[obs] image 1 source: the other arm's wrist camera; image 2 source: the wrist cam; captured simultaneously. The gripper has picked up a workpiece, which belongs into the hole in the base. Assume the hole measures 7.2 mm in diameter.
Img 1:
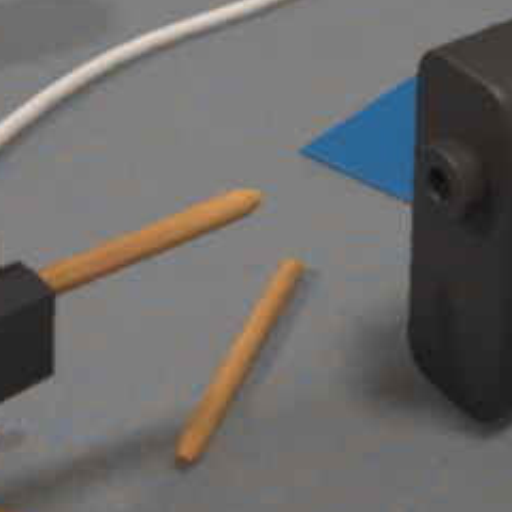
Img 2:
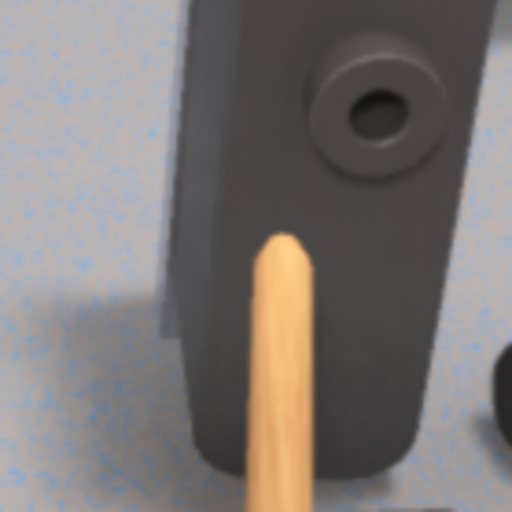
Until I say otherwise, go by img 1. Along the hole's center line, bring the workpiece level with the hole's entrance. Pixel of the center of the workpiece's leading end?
(391, 142)

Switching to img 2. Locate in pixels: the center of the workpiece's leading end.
(282, 247)

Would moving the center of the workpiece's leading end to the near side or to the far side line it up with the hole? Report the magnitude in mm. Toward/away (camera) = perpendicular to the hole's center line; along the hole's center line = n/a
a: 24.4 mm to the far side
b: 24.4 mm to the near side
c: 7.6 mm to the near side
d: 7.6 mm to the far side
d

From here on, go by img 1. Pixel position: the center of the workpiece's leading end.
(257, 196)

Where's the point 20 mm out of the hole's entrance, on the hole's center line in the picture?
(360, 219)

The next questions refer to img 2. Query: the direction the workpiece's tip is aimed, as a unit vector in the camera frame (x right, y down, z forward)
[0.11, -0.59, 0.80]

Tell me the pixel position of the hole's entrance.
(379, 117)

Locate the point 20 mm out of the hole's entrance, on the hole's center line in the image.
(409, 200)

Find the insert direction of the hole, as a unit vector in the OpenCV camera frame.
[-0.02, -0.51, 0.86]

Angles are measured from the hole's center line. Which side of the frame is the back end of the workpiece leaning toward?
Left

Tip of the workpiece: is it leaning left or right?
Right.

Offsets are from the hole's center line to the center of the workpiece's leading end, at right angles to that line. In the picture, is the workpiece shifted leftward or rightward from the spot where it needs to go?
It's shifted leftward.

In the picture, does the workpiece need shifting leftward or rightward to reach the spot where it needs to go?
It needs shifting rightward.

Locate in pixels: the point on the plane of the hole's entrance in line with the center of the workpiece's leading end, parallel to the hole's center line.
(248, 101)

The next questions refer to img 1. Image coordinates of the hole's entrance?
(438, 184)

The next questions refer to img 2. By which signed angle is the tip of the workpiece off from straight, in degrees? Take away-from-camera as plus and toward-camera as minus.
-3°

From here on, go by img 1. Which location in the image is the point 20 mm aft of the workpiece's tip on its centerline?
(163, 235)
